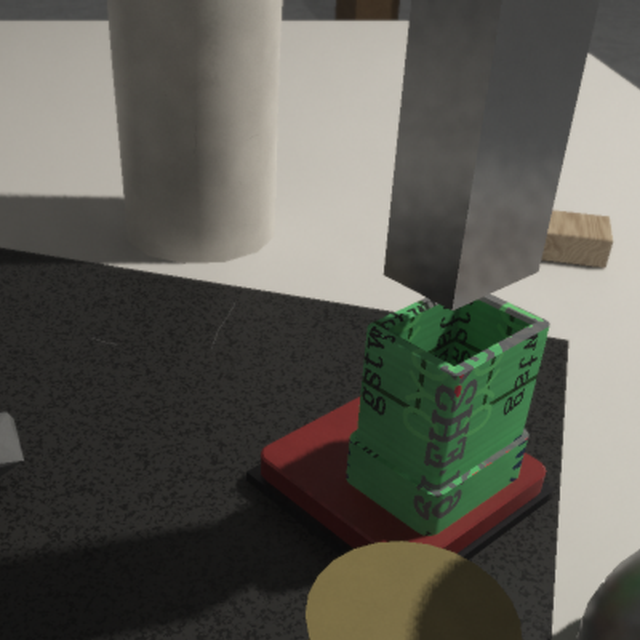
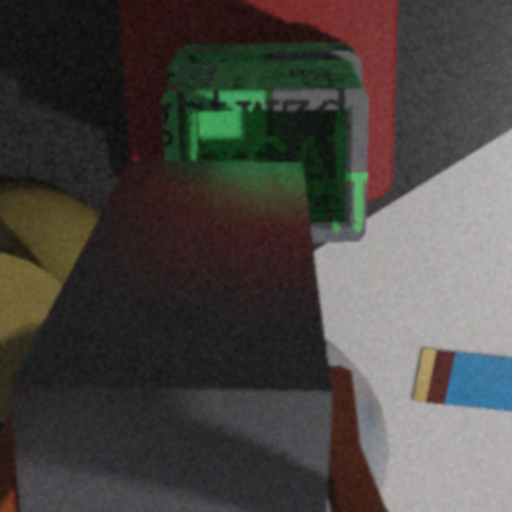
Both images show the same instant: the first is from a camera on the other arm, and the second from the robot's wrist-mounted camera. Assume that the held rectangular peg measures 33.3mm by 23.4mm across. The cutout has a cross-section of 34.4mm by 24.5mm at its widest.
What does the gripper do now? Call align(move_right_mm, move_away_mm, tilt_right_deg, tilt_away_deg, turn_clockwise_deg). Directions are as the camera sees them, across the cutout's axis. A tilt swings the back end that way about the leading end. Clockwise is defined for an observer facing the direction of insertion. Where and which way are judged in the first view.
align(1.8, 10.9, 0, 0, -2)
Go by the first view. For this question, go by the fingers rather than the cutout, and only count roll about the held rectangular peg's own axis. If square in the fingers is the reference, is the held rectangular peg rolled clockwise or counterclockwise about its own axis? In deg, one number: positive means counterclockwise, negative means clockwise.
0.0
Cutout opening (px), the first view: [459, 324]
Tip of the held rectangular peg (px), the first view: [461, 273]
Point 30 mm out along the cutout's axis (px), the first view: [477, 224]
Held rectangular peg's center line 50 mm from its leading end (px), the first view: [494, 69]
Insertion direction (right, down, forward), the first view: [-0.01, 0.79, 0.62]
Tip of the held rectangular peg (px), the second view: [216, 220]
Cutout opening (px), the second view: [266, 169]
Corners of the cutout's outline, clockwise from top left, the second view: [182, 113], [347, 109], [346, 223], [189, 226]
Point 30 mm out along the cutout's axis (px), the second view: [266, 208]
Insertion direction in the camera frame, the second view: [0.01, -0.42, 0.91]
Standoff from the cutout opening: 21.0 mm
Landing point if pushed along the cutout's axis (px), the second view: [220, 192]
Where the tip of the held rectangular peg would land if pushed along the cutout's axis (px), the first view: [449, 342]
